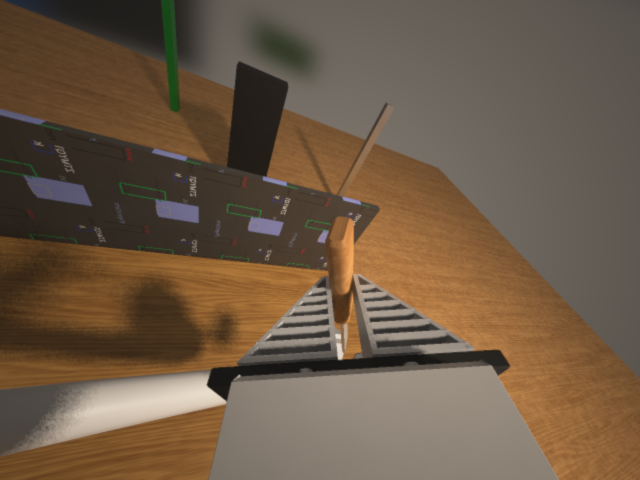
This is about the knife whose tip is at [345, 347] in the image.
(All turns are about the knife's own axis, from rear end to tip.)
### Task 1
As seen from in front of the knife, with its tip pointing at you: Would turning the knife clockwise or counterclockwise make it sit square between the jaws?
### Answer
clockwise
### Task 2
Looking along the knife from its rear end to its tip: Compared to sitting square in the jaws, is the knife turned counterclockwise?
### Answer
no
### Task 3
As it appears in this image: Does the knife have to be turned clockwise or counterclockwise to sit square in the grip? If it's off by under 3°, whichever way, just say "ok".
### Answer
counterclockwise
